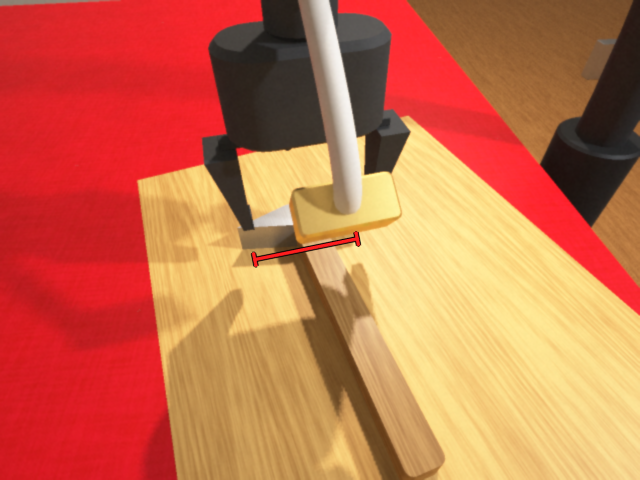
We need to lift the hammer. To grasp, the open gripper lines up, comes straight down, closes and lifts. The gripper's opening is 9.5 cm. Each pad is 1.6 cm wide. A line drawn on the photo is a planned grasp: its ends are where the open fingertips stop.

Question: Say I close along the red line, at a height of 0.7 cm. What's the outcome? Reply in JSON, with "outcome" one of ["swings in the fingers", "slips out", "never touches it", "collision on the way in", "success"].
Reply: {"outcome": "success"}
